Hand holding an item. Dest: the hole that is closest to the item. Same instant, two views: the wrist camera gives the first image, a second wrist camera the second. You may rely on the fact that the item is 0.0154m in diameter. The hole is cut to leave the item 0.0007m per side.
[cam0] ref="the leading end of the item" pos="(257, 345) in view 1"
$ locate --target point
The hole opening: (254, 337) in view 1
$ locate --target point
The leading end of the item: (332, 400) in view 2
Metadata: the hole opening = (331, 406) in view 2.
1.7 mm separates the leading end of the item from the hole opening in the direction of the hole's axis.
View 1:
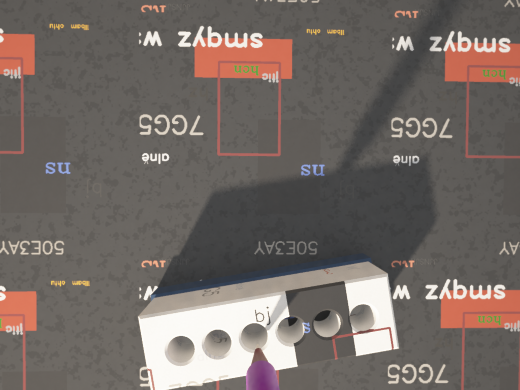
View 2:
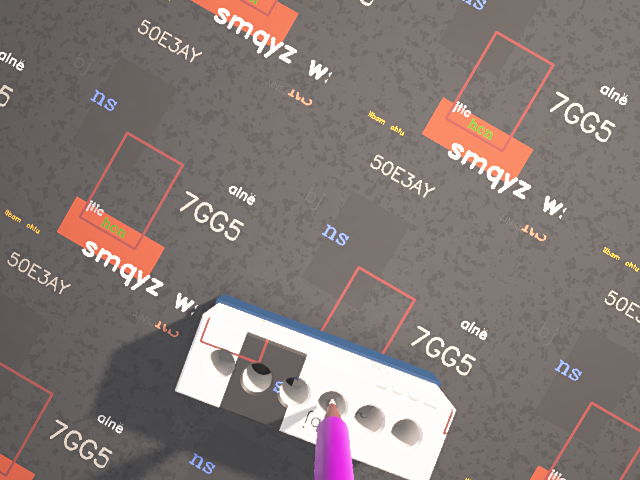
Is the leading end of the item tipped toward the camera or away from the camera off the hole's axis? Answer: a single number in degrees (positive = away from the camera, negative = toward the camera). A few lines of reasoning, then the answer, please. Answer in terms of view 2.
If it were straight, the item would be seen about 25° from end-on
It's seen about 24° from end-on
Its back end leans 25 - 24 = 1° toward the camera, so its leading end points away from the camera
Final answer: +1
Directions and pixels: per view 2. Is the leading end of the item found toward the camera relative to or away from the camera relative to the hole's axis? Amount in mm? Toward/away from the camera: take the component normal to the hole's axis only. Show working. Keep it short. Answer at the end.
View 2: leading end at (332, 400), hole at (331, 406)
View 1: leading end at (257, 345), hole at (254, 337)
Let g be the gap along the axis, d the offset away from view 2's camera, and s the offset to the right in view 2
s ≈ 0.8 mm
In view 2 it looks -3.2 mm out along the axis: 0.44 g + 0.9 d = -3.2
In view 1 it looks 4.5 mm out along the axis: 0.41 g - 0.77 d + 0.49 s = 4.5
Solving: g = 1.7 mm, d = -4.4 mm
Final answer: toward, 4.4 mm
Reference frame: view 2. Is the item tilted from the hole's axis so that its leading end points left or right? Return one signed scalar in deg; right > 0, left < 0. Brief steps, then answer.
Leading end at (332, 400)
50 mm back along its center line: (333, 452)
If it were straight, that would be at (336, 453)
The difference has a component of 3.4 px left
At about 2.31 px/mm, that's 3.4 / 2.31 = 1.5 mm
Its back end leans asin(1.5 / 50) = 2° that way, so its leading end points right
Final answer: +2
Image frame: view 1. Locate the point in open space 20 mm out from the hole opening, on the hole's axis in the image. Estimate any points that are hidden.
(255, 353)
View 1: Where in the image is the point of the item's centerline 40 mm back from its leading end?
(262, 382)
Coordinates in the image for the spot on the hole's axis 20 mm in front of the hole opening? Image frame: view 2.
(332, 425)
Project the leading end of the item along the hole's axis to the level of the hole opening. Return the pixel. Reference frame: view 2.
(332, 399)
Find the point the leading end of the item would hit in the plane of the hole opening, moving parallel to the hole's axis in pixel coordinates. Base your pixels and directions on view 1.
(257, 343)
